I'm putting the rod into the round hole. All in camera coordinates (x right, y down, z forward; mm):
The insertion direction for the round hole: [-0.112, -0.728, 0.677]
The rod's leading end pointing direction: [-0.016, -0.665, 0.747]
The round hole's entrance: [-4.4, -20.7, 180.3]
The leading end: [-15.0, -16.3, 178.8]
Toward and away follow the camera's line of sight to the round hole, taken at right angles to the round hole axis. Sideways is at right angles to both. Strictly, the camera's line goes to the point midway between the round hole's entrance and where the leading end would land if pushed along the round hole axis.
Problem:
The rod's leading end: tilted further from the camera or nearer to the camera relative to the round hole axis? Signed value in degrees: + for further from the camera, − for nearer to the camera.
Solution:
6
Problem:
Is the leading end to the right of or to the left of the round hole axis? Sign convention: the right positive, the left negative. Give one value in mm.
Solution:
-11
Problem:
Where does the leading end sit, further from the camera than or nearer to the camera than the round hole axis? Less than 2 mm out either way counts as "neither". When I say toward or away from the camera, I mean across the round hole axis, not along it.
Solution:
neither
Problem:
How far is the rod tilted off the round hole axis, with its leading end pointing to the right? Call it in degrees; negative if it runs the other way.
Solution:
5
